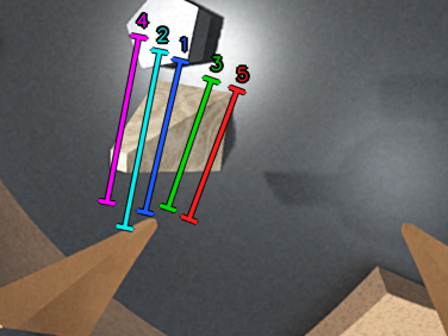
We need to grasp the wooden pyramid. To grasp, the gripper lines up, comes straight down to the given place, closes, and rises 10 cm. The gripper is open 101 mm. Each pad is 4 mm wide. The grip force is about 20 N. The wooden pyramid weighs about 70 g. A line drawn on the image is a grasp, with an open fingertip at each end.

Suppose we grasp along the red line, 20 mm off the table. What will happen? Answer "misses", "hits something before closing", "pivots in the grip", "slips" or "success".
slips
